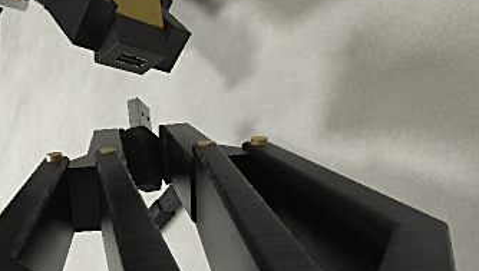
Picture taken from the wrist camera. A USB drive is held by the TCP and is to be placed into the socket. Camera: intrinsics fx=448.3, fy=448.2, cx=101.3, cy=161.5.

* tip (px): (138, 104)
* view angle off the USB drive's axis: 66 degrees
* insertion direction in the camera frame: [-0.08, -0.95, 0.30]
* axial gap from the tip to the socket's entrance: 18.7 mm
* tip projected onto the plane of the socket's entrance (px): (133, 61)
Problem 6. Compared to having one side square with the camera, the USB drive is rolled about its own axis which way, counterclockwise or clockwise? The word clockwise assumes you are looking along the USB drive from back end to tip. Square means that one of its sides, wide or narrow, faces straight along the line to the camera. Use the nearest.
counterclockwise
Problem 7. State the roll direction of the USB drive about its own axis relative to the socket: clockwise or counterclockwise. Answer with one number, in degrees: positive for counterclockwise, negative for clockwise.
-30
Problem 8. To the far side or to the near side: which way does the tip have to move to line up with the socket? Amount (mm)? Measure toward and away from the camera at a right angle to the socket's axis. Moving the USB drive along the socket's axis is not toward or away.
near side, 1.2 mm
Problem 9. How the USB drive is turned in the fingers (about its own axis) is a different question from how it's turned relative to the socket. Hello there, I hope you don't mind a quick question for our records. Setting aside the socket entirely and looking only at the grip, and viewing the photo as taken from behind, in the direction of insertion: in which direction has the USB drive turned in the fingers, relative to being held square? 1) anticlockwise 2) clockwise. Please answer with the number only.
1
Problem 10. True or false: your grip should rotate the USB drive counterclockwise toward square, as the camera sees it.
False
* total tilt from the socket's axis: 0 degrees
